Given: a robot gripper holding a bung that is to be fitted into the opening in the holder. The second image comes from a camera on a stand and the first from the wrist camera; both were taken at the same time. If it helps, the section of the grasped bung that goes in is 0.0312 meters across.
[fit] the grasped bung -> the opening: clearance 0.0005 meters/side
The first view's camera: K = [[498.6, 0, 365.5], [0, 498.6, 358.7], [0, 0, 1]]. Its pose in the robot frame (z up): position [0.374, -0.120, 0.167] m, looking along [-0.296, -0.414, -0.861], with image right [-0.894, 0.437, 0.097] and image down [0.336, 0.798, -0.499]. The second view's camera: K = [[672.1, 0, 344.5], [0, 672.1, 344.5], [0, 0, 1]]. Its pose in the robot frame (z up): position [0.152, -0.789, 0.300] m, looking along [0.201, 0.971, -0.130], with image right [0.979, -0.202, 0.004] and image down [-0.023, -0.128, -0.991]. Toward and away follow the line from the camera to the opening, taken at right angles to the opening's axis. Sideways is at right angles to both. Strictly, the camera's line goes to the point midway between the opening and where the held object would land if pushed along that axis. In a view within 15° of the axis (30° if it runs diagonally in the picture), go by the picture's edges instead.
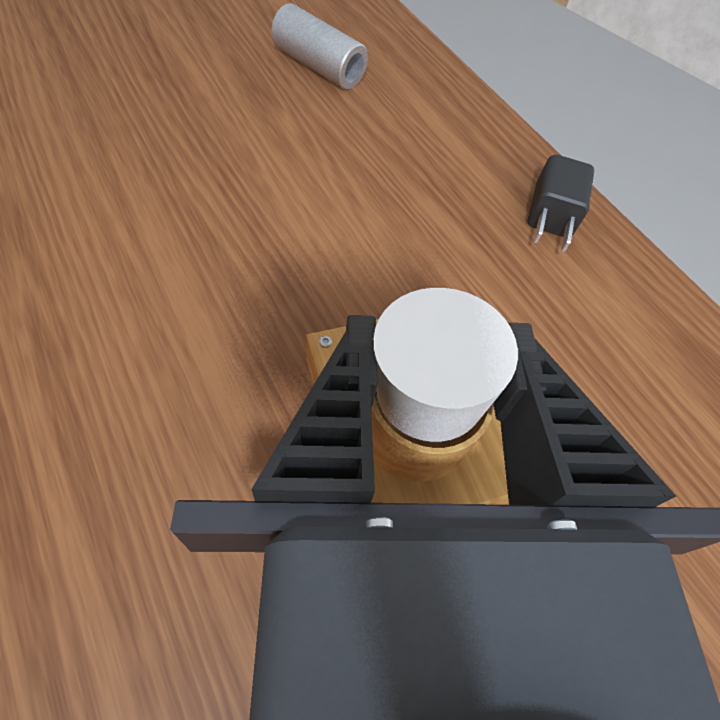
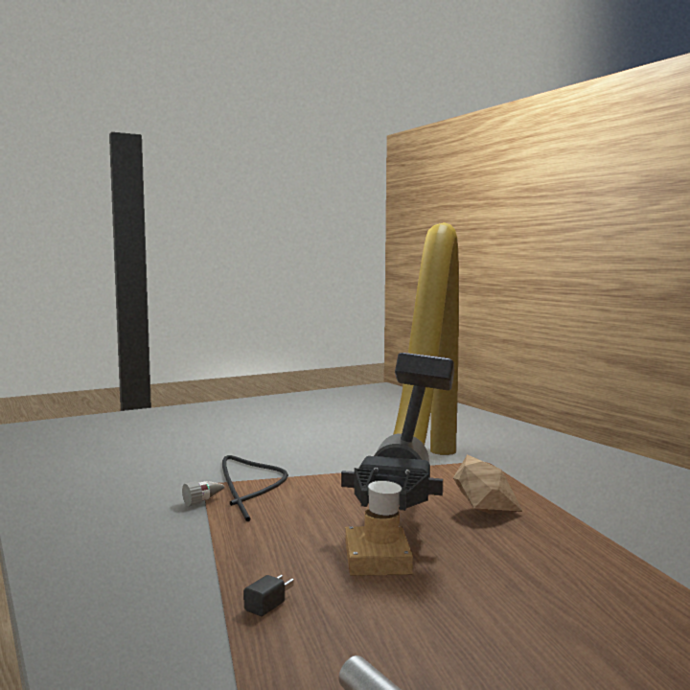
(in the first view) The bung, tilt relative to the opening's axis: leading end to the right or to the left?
right

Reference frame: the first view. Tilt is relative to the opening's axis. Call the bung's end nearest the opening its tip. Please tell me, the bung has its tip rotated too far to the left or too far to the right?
Too far to the right.

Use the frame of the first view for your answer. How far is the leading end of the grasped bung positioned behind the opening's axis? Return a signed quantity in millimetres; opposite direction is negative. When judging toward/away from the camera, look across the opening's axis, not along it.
-1.7

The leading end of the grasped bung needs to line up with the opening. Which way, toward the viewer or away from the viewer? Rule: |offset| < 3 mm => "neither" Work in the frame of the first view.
neither
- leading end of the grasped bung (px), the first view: (430, 390)
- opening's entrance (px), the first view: (431, 392)
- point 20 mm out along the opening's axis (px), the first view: (449, 356)
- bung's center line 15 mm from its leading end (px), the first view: (439, 361)
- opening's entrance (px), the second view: (382, 512)
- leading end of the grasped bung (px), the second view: (383, 508)
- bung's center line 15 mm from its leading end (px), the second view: (384, 494)
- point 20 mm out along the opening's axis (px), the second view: (382, 493)
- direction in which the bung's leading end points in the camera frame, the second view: [-0.05, 0.98, 0.17]
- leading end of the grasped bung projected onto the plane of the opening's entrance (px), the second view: (383, 512)
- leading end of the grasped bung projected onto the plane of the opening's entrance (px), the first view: (428, 396)
